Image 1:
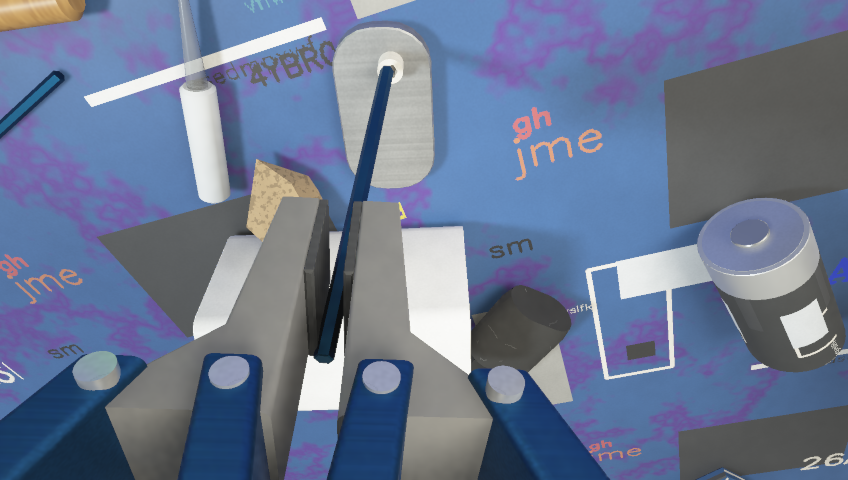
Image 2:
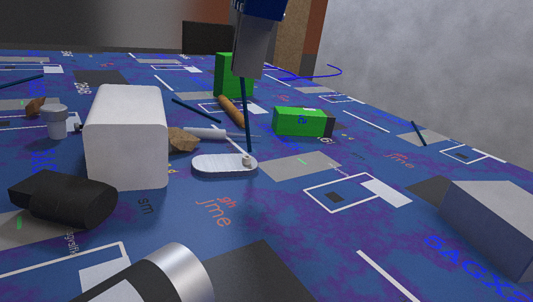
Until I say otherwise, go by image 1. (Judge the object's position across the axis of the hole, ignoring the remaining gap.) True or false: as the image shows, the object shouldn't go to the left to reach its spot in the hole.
True
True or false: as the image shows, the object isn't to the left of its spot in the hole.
False
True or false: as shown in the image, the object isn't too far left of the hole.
False
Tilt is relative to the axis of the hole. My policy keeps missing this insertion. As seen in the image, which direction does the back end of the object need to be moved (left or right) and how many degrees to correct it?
Right, 3 degrees
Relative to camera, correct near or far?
Far
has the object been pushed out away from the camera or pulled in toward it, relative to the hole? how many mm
pulled in toward the camera, 2.0 mm
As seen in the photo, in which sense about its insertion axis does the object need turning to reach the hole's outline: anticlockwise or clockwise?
anticlockwise
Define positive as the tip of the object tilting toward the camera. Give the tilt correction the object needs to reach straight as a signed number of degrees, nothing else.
-12
